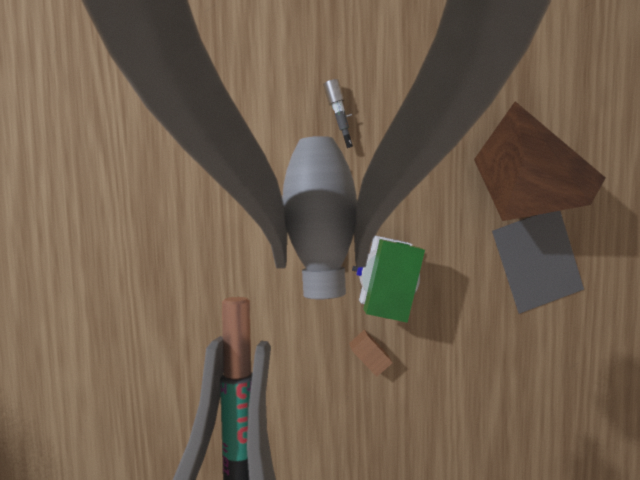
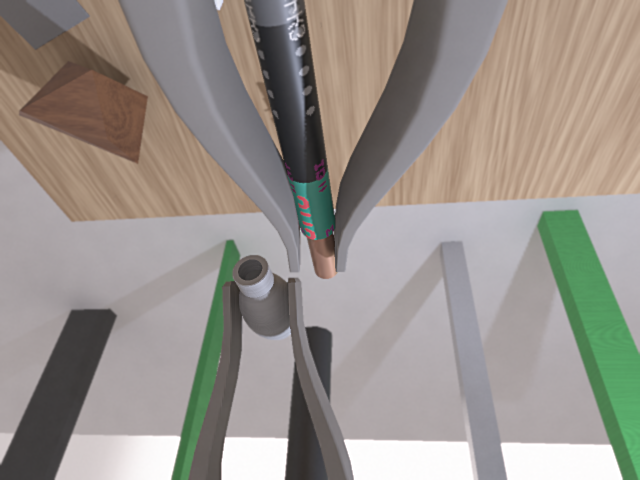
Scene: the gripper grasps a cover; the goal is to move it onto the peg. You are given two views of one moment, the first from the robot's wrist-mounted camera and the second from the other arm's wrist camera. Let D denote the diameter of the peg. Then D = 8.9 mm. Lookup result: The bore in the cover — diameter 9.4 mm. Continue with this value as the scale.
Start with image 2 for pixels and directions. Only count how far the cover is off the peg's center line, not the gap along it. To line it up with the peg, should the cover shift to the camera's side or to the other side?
the camera's side

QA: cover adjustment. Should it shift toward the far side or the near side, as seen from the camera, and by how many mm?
Near side, 11.0 mm

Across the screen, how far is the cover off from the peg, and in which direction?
26.7 mm to the left

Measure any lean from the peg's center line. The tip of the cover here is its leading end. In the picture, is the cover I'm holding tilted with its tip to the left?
Yes

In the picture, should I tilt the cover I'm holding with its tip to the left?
No

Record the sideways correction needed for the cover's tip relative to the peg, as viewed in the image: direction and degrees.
Right, 2.4°
